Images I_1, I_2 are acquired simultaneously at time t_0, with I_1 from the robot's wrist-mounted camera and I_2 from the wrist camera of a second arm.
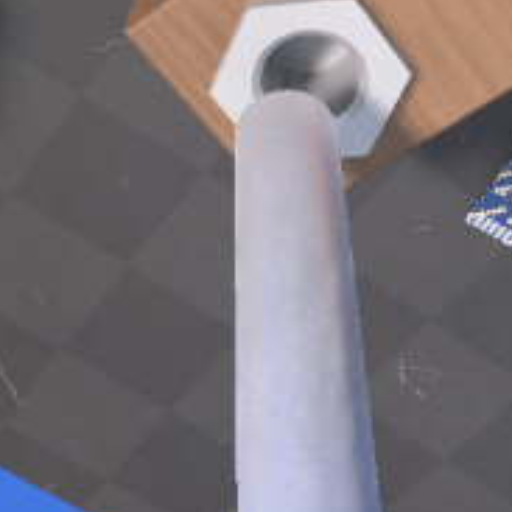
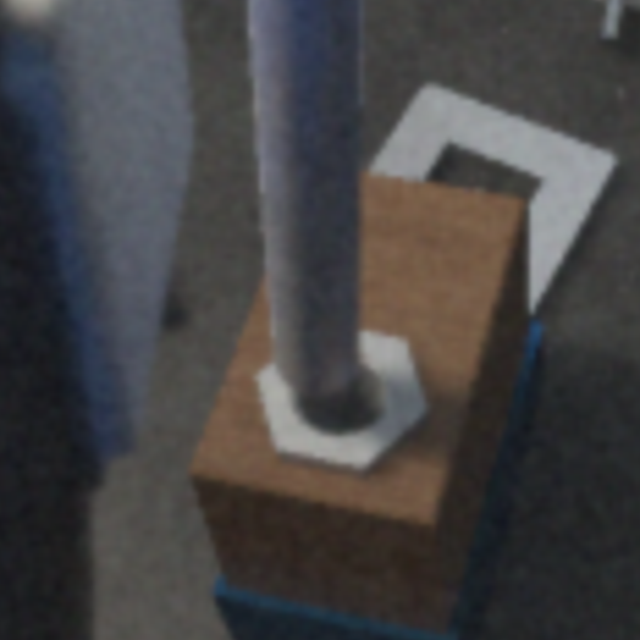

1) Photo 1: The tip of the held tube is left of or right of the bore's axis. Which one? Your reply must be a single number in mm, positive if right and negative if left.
-3.9

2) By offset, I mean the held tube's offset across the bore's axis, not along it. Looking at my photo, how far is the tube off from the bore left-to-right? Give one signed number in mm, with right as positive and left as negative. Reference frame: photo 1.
-3.9 mm

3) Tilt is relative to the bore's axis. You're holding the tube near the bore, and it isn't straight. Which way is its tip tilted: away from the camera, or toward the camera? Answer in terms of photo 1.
toward

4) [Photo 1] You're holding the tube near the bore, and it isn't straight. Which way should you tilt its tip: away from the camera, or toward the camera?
away
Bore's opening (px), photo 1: (310, 83)
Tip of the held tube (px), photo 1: (286, 133)
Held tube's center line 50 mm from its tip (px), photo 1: (299, 357)
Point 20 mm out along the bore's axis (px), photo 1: (313, 137)
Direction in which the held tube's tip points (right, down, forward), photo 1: [-0.04, -0.76, 0.65]
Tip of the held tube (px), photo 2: (317, 357)
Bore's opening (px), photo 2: (341, 393)
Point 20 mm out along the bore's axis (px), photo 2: (330, 329)
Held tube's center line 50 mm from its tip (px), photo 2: (311, 185)
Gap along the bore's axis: 16.5 mm
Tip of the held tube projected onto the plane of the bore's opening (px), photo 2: (327, 408)
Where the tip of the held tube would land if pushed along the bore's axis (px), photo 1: (285, 89)
